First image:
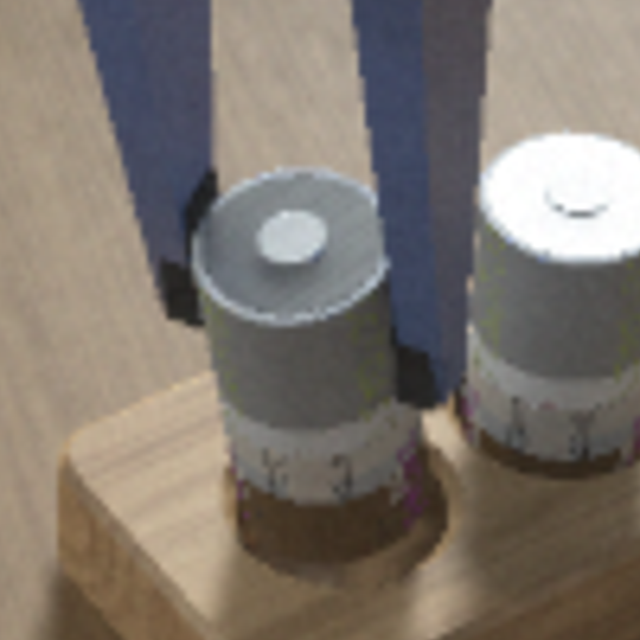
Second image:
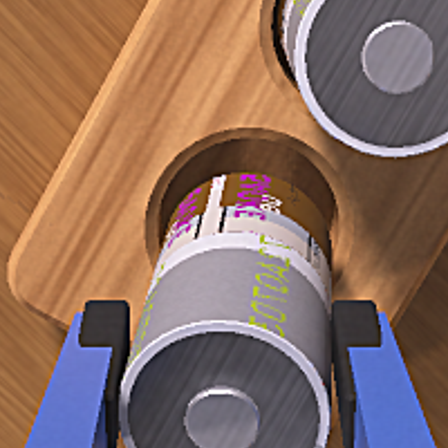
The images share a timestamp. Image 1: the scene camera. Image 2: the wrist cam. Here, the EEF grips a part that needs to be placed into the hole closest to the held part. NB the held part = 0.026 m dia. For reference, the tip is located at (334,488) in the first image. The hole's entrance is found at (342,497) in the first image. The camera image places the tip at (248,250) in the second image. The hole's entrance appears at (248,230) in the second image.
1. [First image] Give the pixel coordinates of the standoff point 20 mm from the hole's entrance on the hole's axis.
(347,391)
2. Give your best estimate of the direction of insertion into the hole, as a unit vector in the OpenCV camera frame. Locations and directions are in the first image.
[0.01, 0.77, 0.63]
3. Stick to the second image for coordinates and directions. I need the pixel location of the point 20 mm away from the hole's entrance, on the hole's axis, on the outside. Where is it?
(252,264)
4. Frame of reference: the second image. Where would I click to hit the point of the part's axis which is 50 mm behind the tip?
(223,418)
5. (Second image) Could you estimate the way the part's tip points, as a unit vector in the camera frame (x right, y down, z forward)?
[0.07, -0.35, 0.93]
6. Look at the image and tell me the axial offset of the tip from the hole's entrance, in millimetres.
3.7 mm
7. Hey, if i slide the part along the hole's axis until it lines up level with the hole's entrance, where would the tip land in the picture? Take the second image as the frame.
(247,244)
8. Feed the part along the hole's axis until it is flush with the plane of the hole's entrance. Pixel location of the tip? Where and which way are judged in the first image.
(333,507)
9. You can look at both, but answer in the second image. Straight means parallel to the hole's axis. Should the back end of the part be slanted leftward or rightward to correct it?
It should be slanted rightward.
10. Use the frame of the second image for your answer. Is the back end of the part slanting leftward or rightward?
It slants leftward.
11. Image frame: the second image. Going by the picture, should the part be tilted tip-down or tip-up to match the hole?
tip-down
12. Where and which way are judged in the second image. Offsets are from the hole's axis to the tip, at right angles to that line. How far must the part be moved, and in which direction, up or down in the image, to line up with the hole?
2.2 mm up
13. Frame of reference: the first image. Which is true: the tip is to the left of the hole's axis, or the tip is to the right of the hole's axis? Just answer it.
left
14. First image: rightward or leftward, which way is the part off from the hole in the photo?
leftward
